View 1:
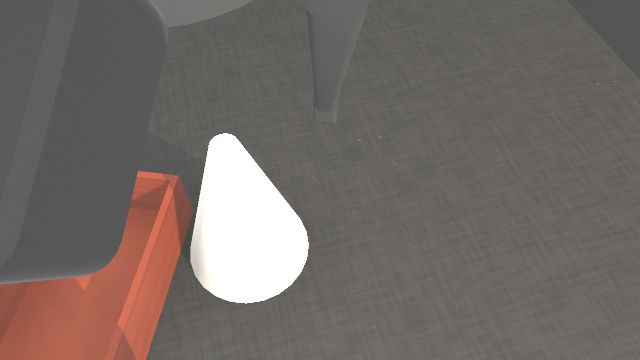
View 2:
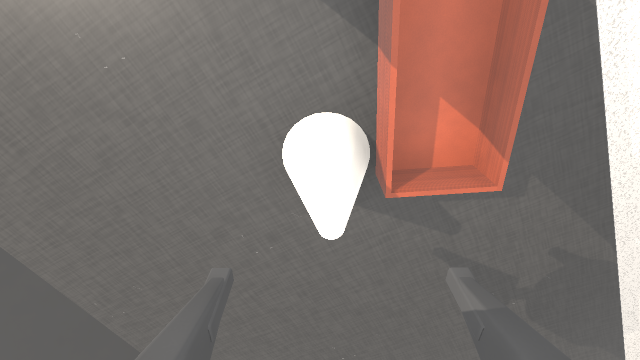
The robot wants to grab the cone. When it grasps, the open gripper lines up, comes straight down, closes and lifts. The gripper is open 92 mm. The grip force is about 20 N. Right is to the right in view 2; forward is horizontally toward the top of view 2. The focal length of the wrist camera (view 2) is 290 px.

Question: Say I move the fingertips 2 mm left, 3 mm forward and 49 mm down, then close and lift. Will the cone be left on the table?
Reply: No

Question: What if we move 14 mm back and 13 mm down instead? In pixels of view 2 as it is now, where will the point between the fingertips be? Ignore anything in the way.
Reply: (337, 274)

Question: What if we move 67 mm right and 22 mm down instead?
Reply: (471, 241)

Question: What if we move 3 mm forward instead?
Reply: (340, 268)

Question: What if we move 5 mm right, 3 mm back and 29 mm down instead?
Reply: (346, 238)

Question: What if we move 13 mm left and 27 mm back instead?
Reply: (311, 316)

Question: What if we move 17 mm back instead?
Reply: (339, 301)

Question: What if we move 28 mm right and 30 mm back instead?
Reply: (396, 320)

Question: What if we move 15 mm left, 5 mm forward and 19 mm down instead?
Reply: (305, 237)
